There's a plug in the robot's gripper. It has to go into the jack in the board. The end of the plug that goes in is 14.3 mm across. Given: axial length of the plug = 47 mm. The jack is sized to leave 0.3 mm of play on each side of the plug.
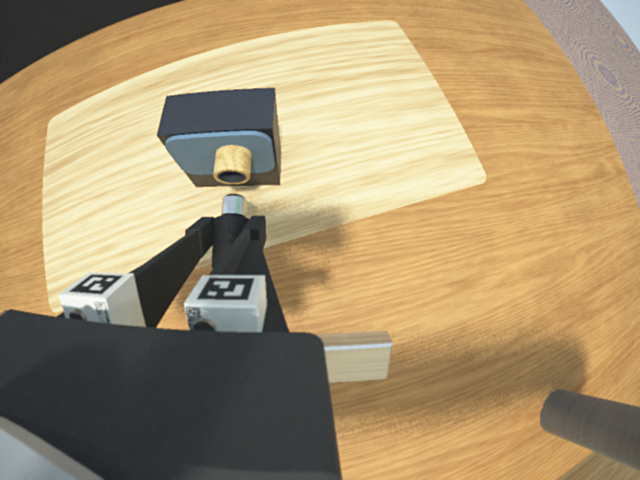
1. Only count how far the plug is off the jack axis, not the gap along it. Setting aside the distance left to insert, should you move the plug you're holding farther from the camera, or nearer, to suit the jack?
Nearer
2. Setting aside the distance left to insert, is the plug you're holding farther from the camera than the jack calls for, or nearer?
Farther
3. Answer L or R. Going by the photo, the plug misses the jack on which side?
R
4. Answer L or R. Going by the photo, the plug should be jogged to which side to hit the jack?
L
